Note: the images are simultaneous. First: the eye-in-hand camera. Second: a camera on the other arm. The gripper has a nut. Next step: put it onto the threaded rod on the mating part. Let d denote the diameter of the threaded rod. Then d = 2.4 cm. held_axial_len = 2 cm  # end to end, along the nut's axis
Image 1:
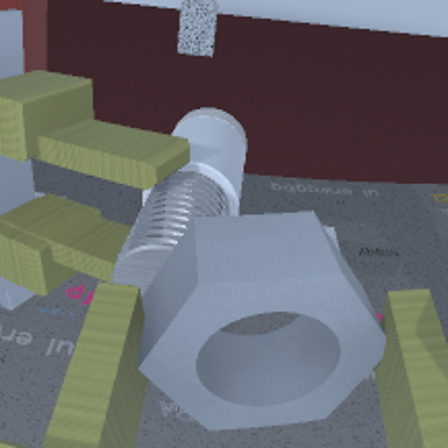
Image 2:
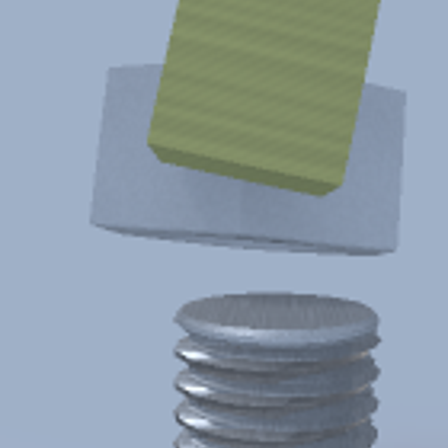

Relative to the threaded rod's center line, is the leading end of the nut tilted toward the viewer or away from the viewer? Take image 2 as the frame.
Toward
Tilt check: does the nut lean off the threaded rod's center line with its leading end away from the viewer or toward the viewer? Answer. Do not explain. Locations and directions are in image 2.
Toward
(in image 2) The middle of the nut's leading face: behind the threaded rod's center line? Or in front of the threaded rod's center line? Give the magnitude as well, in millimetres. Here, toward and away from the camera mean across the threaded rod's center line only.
Behind, 19.5 mm
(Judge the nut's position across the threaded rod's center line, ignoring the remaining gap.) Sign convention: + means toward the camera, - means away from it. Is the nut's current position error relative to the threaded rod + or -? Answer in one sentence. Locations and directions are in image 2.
The error is -.
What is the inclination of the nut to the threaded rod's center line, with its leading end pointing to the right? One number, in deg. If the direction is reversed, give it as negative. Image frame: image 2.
-4.0
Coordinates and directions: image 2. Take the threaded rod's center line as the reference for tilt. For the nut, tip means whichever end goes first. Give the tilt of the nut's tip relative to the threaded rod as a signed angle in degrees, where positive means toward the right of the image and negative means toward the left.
-4.0°
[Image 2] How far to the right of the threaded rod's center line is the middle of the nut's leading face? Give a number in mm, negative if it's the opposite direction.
-4.1
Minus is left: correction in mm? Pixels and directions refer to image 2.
4.1 mm
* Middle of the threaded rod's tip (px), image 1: [163, 290]
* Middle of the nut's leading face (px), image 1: [253, 292]
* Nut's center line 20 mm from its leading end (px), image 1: [269, 361]
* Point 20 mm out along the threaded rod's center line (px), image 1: [145, 348]
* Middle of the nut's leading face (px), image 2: [245, 243]
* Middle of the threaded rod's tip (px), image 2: [277, 309]
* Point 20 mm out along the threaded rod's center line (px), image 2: [279, 134]
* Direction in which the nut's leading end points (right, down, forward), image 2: [-0.08, 0.96, -0.25]
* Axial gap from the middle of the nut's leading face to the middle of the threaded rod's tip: 5.2 mm
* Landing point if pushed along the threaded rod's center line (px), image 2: [244, 281]
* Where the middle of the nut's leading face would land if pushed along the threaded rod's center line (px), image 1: [253, 278]
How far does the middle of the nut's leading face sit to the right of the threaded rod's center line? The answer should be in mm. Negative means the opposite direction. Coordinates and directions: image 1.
+18.4
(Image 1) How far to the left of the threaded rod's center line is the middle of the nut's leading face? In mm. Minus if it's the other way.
-18.4
